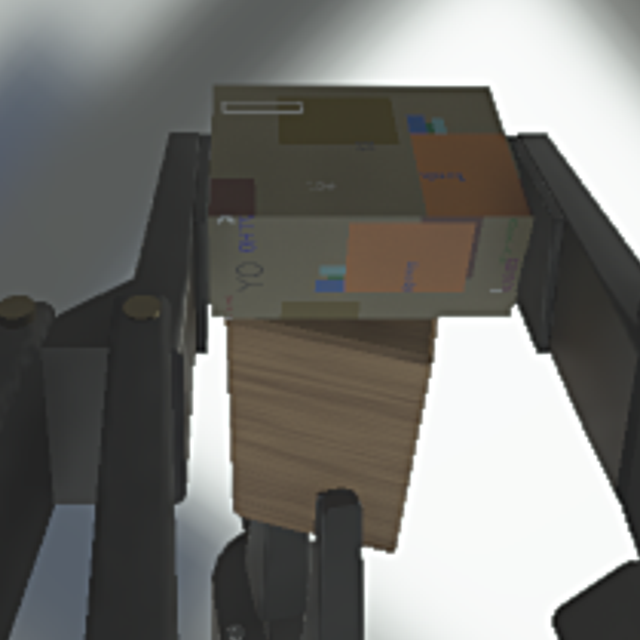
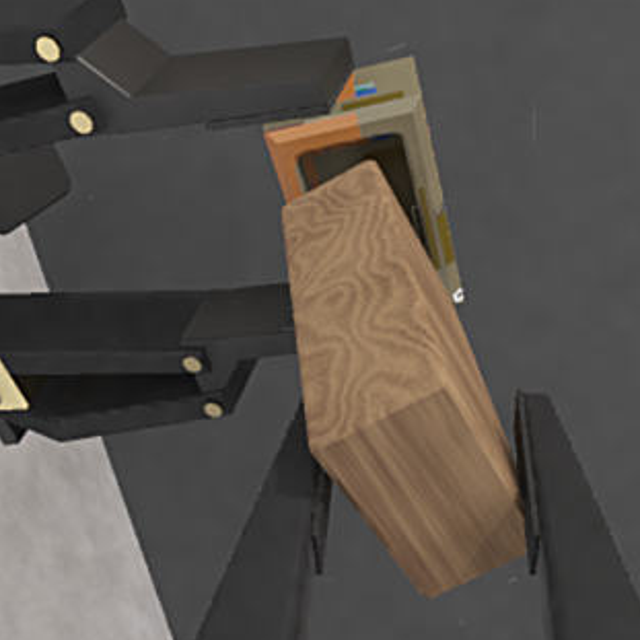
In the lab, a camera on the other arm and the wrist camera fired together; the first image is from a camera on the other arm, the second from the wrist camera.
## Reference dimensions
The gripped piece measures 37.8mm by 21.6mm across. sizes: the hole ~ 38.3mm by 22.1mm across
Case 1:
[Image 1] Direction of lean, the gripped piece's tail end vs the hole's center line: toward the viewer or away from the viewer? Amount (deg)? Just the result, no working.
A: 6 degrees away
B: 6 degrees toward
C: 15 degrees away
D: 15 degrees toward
A
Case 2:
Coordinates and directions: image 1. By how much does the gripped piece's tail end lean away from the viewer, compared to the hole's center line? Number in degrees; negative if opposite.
6
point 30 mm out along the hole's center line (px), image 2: [374, 302]
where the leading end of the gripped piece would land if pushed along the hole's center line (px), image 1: [338, 259]
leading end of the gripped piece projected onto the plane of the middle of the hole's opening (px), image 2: [368, 238]
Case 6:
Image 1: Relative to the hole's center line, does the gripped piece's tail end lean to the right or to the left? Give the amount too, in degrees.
0 degrees
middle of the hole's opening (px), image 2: [370, 228]
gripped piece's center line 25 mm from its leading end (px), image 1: [330, 363]
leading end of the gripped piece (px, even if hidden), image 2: [369, 256]
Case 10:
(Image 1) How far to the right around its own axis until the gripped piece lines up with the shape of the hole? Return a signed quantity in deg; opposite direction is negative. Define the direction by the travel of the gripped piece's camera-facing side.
14
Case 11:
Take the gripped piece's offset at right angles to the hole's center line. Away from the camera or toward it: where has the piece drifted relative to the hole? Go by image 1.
Toward it
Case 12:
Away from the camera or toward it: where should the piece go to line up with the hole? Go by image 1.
Away from it
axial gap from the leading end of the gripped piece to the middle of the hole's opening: 0.78 cm
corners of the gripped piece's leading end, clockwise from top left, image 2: [285, 209], [369, 162], [445, 298], [368, 338]
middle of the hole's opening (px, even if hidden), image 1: [350, 255]
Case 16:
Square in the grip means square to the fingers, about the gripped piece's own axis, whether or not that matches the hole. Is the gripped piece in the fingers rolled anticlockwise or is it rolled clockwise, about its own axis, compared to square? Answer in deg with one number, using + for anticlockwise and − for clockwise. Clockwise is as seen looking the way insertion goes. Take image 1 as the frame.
26
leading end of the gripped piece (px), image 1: [336, 289]
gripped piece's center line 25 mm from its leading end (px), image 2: [385, 315]
